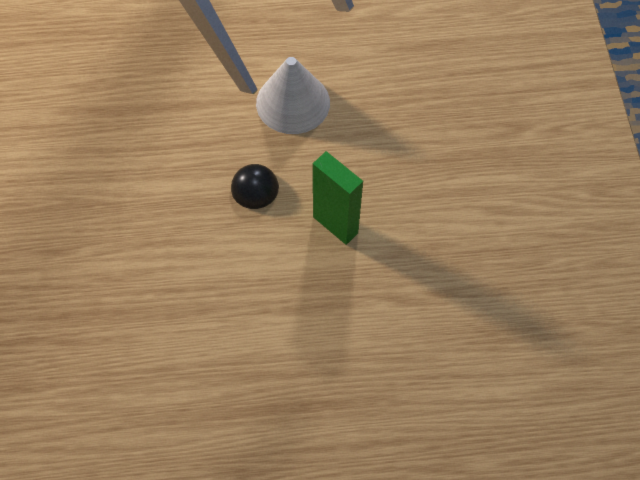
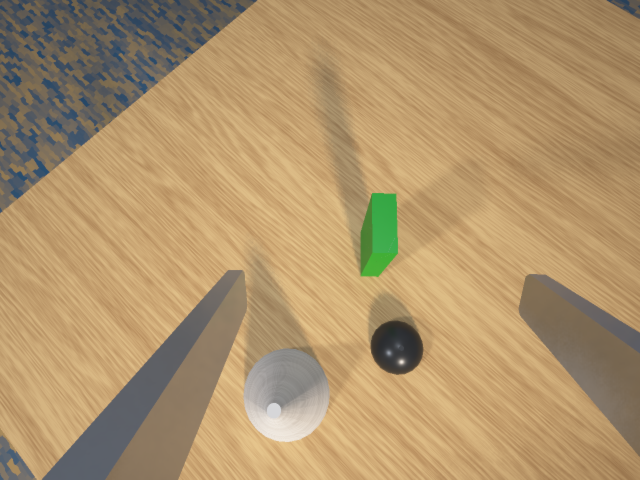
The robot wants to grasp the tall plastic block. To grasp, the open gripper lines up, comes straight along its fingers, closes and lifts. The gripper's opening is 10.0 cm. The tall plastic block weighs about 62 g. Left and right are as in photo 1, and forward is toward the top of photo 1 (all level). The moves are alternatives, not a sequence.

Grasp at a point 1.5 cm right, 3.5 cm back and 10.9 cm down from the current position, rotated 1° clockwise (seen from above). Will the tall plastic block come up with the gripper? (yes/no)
yes

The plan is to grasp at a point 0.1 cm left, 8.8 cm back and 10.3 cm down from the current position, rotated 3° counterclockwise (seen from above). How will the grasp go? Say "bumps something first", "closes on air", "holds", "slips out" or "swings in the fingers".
bumps something first

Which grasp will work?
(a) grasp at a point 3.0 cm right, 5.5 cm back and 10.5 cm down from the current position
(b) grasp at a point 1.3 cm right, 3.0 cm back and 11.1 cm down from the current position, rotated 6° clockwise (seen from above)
(a)

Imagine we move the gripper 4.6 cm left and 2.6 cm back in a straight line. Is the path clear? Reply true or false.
true

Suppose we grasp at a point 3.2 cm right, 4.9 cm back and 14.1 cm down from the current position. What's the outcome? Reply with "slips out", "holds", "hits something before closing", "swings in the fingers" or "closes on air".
holds

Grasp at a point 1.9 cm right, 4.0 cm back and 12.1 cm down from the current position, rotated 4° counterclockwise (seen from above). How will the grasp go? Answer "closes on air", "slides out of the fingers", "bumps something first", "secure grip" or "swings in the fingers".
secure grip

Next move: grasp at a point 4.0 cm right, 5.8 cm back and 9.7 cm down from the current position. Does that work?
Yes.

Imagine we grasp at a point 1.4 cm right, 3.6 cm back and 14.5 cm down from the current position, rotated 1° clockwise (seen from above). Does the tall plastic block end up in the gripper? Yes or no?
Yes
